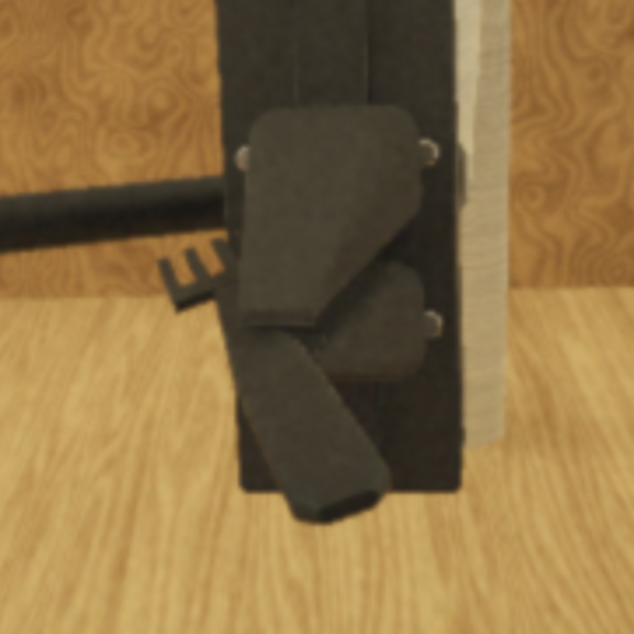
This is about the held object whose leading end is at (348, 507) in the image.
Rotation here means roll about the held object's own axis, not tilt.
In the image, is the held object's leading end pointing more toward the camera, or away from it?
toward
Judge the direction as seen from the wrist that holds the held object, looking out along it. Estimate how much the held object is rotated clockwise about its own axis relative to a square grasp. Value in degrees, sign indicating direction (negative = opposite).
17
